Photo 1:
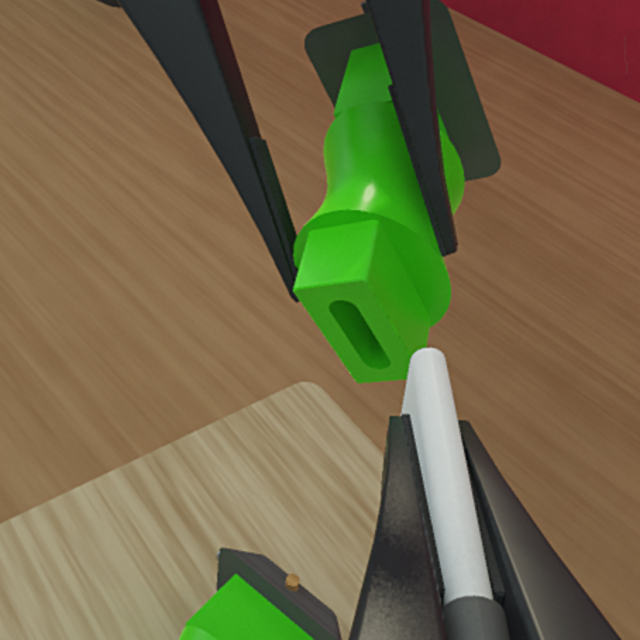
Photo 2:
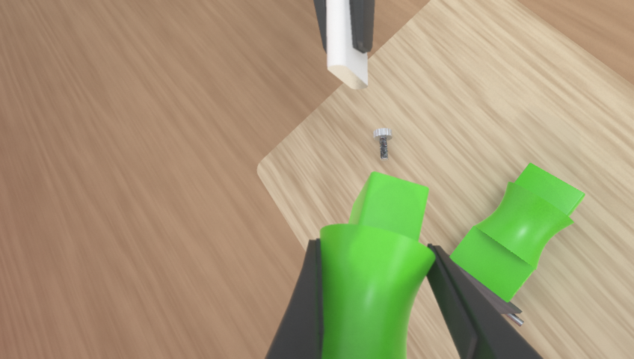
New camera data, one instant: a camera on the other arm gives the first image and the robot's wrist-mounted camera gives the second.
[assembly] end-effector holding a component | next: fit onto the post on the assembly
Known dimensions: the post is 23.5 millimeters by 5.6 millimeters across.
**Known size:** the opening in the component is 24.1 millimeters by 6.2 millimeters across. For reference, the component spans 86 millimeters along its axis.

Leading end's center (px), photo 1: (360, 336)
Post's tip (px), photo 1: (419, 405)
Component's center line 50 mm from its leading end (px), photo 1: (393, 172)
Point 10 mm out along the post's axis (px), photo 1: (414, 368)
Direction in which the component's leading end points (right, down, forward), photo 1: [-0.18, 0.78, -0.60]
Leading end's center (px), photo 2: (387, 196)
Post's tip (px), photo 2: (348, 78)
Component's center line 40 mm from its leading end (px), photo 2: (354, 330)
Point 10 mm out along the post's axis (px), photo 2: (349, 111)
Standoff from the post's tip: 35 mm
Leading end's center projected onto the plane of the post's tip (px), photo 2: (384, 85)
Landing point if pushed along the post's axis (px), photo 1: (367, 453)

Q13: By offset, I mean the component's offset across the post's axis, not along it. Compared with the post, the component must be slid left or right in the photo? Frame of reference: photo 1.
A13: Right

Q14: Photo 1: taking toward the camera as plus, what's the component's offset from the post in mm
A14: -10 mm

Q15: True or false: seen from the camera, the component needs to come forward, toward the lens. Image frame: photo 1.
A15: True

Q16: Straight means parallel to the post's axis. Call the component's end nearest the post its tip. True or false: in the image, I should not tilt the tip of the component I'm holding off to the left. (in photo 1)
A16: True

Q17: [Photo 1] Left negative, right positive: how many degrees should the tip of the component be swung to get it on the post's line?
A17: 13°

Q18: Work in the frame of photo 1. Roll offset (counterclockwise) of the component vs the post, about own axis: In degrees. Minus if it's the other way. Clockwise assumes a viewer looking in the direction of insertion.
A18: -27

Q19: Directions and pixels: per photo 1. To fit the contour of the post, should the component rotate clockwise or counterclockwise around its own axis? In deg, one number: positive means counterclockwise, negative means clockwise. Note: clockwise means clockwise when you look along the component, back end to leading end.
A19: 27

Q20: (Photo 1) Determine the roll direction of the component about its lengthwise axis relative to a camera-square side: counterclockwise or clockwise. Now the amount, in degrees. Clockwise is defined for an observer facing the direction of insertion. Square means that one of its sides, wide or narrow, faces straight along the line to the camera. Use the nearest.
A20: Clockwise, 29°

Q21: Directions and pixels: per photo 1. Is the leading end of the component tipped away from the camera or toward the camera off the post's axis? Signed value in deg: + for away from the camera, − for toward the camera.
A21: 18

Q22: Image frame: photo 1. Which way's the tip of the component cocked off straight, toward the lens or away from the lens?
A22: Away

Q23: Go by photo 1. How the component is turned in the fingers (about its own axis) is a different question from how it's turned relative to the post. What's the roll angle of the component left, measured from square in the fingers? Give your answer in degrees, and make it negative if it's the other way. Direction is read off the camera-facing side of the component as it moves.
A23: 1
